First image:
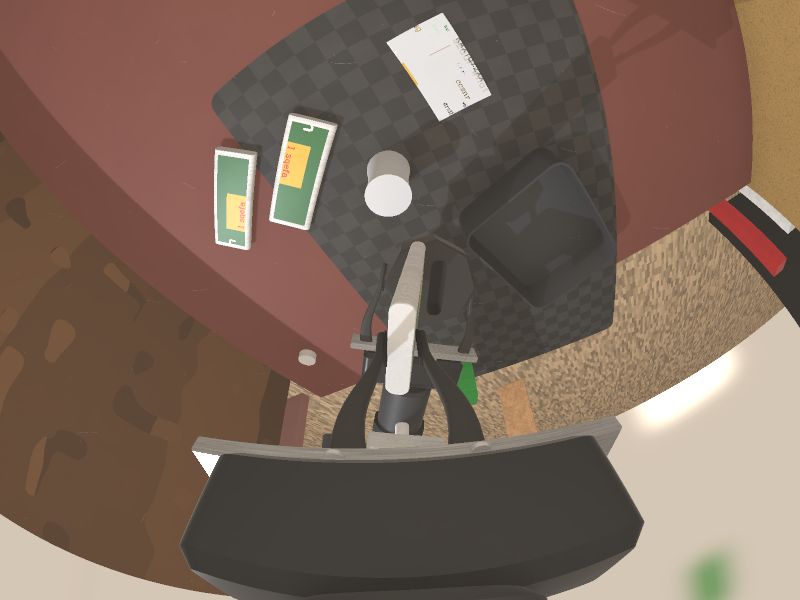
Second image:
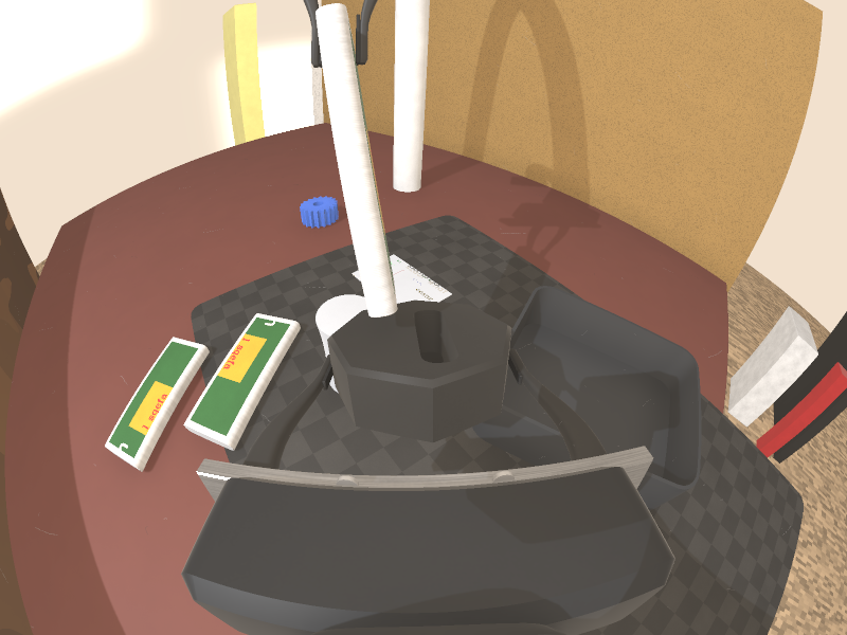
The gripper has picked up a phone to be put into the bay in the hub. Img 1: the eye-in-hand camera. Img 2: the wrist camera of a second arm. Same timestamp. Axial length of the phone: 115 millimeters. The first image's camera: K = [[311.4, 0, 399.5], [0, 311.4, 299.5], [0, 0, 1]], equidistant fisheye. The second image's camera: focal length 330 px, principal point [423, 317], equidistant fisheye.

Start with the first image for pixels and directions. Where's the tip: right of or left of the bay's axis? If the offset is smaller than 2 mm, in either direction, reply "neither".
Left

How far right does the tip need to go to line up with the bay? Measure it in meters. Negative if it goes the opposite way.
0.011

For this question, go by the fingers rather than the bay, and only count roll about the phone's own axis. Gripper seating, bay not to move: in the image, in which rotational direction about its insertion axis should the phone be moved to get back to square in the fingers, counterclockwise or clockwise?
Counterclockwise

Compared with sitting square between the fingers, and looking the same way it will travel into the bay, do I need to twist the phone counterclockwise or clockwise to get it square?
counterclockwise

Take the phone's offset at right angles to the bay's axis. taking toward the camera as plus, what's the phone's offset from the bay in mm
+23 mm

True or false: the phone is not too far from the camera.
True

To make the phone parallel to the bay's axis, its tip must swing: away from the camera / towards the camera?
Towards

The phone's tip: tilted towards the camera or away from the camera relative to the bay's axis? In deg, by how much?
2° away

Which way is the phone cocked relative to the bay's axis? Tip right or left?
Right
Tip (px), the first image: [416, 270]
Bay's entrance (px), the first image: [436, 288]
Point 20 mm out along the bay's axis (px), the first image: [440, 298]
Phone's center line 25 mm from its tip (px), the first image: [414, 281]
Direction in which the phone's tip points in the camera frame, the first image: [0.11, -0.38, 0.92]
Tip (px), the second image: [383, 296]
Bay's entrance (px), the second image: [433, 332]
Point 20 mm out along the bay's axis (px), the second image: [432, 282]
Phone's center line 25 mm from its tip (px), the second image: [371, 238]
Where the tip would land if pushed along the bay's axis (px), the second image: [384, 318]
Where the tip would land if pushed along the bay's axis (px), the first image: [415, 267]

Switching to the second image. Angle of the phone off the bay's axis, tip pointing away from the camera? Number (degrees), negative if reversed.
1

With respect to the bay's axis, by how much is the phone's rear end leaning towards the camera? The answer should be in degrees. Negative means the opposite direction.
1
